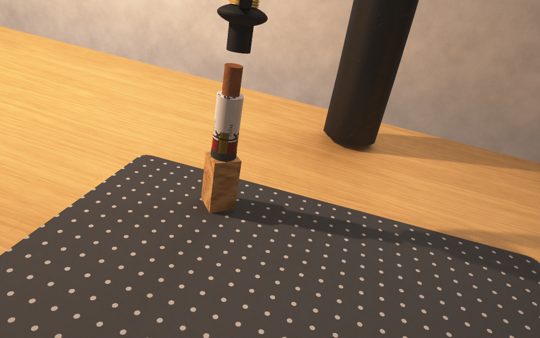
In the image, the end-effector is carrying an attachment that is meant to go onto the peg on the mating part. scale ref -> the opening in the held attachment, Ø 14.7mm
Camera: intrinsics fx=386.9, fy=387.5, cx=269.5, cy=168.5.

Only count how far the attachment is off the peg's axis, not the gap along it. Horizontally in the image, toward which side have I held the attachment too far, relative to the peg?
The right.
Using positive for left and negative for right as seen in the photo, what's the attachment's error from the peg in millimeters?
-2.0 mm
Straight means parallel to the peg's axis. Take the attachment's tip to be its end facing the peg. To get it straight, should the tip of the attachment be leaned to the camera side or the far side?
Lean it 4° to the far side.
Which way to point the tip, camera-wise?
Away from the camera.
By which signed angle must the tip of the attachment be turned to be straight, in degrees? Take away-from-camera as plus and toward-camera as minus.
+4°
